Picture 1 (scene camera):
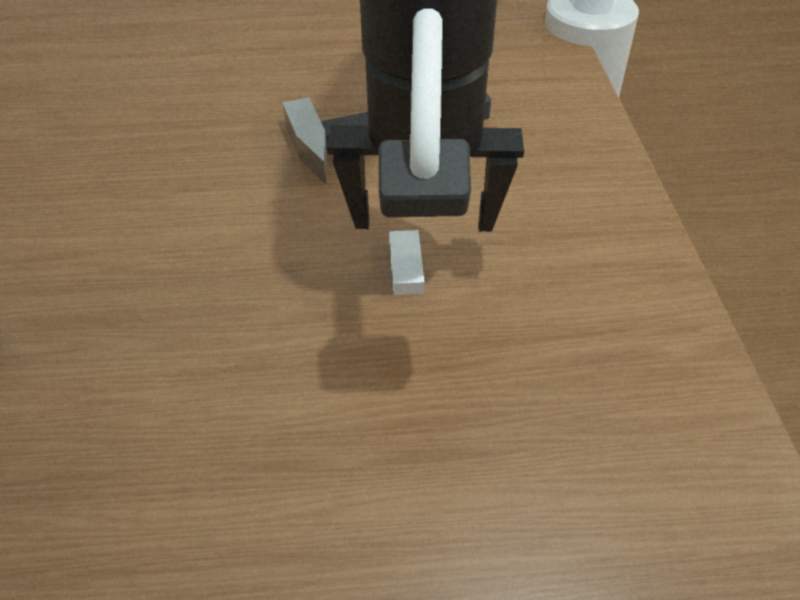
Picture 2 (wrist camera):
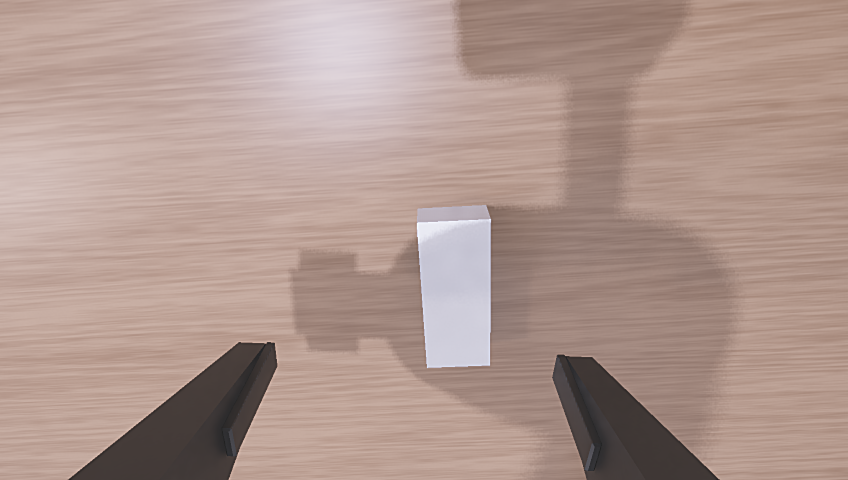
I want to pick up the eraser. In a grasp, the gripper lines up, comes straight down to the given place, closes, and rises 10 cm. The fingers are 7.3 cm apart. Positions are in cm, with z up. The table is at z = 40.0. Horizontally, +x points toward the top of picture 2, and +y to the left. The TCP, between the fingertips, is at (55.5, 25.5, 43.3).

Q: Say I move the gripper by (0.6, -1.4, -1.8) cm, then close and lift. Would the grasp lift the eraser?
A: No.

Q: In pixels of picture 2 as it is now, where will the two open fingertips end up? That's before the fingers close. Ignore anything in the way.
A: (339, 297) and (587, 307)

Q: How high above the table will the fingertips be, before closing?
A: 1.5 cm
